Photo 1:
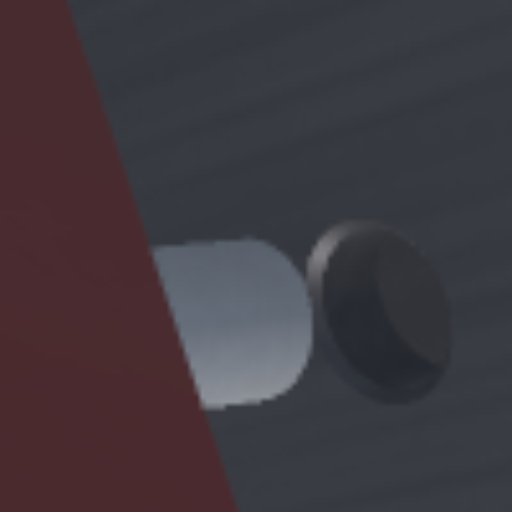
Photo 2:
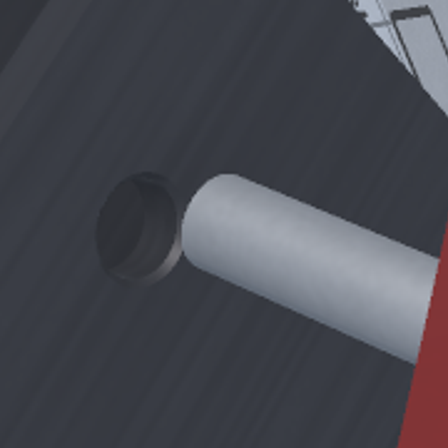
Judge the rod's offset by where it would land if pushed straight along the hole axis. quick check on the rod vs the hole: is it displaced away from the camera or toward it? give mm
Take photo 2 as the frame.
away from the camera, 2.0 mm

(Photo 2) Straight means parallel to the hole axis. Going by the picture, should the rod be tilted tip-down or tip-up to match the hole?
tip-down

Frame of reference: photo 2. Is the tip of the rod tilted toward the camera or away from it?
toward

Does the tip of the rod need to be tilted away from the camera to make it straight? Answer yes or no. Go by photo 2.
yes

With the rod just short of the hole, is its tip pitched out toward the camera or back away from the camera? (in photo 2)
Out toward the camera

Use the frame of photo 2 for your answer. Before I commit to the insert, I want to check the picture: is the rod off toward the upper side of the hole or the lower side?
It's off toward the upper side in the picture.
